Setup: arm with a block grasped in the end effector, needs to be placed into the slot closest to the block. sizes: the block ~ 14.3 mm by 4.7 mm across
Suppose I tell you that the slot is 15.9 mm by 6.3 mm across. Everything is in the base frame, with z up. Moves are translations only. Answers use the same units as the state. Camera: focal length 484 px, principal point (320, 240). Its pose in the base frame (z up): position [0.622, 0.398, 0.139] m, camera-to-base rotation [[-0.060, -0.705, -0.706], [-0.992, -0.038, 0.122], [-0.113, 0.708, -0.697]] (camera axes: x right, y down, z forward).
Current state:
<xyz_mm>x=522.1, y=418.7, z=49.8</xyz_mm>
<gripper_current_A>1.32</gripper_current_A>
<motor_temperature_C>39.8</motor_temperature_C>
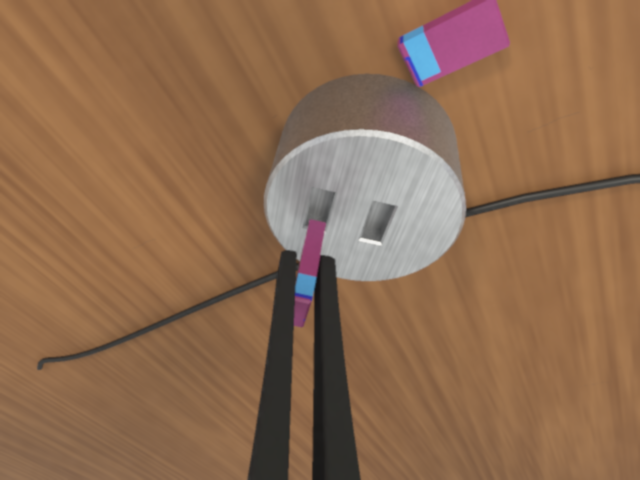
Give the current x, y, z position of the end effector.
x=522.1, y=418.7, z=49.8

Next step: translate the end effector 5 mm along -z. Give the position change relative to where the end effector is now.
x=0.0, y=0.0, z=-5.0

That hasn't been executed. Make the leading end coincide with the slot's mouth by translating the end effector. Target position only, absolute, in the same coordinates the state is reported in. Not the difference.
x=525.3, y=417.8, z=42.9
